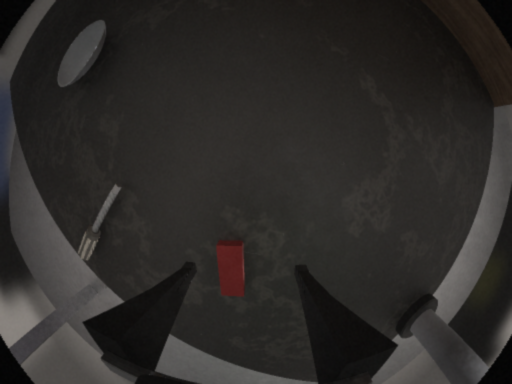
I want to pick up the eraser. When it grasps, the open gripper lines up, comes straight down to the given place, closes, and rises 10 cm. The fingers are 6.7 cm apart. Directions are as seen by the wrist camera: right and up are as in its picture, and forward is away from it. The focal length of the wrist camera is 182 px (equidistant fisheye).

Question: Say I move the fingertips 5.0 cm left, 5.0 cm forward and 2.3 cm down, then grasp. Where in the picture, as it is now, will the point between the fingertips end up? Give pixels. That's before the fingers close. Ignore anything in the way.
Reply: [197, 268]

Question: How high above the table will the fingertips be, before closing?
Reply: 0.3 cm

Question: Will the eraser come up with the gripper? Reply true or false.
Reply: false

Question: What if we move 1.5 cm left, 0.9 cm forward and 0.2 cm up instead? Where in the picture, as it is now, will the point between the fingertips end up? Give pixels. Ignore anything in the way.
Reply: [223, 261]

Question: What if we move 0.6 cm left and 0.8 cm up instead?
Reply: [235, 259]

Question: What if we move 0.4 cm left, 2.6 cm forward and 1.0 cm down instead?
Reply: [241, 268]

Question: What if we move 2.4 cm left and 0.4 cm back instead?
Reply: [207, 271]

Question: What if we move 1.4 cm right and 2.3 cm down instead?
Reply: [264, 298]

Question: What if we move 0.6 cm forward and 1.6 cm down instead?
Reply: [245, 286]
